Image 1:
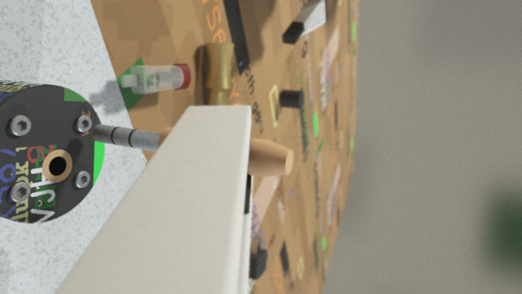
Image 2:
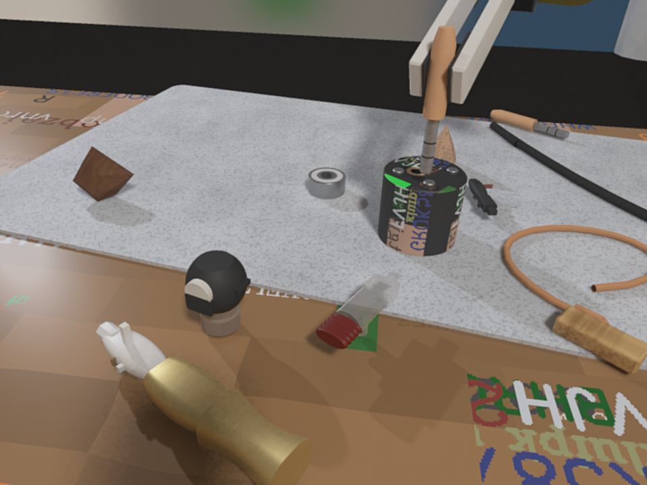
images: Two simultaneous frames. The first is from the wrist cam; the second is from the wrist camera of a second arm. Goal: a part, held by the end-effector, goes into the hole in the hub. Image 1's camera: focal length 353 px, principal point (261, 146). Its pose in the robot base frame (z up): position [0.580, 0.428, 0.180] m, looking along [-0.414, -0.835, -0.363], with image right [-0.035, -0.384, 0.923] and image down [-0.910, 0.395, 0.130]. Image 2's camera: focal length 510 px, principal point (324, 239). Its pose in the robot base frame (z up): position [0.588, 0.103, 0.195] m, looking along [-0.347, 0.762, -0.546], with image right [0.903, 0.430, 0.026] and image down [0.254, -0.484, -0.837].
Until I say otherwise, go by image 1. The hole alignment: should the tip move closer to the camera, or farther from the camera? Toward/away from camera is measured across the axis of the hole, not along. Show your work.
Image 1: tip at (97, 132), hole at (57, 166)
Image 2: tip at (425, 172), hole at (416, 171)
Let g be the gap along the axis, d the offset away from image 1's camera, and s the offset downward in image 1
s ≈ -13.6 mm
In image 1 it looks 8.8 mm out along the axis: 0.64 g + 0.77 d + 0.06 s = 8.8
In image 2 it looks 0.0 mm out along the axis: 0.91 g - 0.29 d + 0.3 s = 0.0
Solving: g = 6.7 mm, d = 6.9 mm
Answer: closer
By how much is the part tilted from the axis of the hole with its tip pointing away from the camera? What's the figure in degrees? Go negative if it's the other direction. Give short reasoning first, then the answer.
If it were straight, the part would be seen about 44° from end-on
It's seen about 44° from end-on
Its back end leans 44 - 44 = 0°
Answer: 0
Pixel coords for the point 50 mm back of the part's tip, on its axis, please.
(223, 152)
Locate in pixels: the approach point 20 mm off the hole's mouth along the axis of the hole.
(102, 175)
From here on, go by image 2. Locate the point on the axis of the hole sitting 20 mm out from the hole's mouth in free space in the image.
(421, 136)
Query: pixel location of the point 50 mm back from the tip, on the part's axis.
(439, 74)
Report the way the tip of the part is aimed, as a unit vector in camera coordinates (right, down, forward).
[-0.03, 0.84, 0.55]
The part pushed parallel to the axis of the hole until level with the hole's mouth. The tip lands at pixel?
(423, 183)
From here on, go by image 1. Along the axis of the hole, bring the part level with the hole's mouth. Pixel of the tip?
(83, 130)
